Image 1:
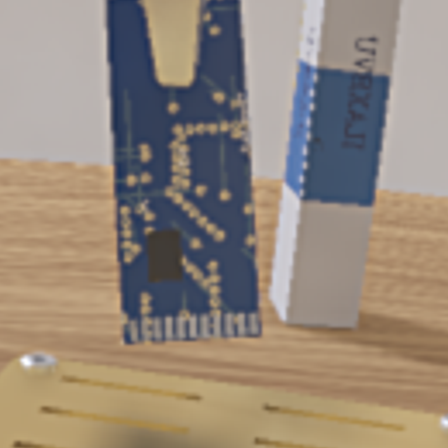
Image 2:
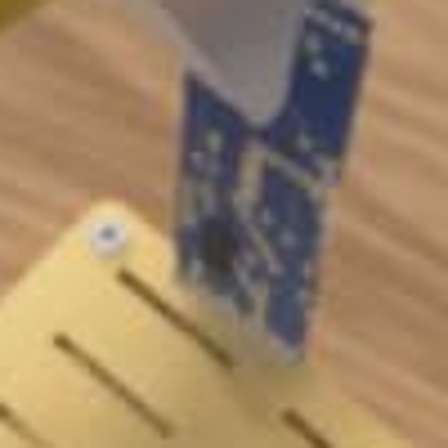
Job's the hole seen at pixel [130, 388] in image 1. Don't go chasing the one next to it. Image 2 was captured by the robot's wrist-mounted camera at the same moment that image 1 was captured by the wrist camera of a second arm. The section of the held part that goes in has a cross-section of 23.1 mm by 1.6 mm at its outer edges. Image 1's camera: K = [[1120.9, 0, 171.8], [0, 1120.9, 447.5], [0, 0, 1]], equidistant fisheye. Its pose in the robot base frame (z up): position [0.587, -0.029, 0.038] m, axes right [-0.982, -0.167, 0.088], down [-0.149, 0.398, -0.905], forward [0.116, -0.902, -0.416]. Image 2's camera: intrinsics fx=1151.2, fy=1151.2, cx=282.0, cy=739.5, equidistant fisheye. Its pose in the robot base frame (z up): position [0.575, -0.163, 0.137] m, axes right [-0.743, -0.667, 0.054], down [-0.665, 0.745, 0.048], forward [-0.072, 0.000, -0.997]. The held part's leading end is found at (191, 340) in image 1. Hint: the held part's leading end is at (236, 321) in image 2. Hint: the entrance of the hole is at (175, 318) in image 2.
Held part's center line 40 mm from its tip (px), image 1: (178, 102)
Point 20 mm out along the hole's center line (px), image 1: (140, 272)
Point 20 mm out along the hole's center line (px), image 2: (169, 273)
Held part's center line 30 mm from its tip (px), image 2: (255, 173)
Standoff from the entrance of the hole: 9 mm
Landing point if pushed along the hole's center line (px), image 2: (235, 339)
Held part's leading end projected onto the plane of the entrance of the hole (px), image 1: (187, 388)
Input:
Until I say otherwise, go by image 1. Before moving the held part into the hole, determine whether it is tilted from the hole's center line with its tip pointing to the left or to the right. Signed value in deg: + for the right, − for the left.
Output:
8
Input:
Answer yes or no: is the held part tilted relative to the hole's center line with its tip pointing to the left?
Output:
No
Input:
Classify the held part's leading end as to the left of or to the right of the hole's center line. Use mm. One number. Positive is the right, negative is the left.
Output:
9
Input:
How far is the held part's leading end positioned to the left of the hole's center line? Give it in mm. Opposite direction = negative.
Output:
-9
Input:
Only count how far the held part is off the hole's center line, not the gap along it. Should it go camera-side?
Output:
Yes.
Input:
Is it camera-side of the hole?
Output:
No.
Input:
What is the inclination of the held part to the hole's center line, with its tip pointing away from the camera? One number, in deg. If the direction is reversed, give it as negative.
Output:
-19
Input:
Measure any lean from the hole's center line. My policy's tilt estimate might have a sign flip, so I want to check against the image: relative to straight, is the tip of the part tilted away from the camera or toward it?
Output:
The tip is tilted toward the camera.
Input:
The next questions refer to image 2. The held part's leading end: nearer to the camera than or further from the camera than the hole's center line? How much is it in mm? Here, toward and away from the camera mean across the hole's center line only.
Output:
Nearer, 4 mm
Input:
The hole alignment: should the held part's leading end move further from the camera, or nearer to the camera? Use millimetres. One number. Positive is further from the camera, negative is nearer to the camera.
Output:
4
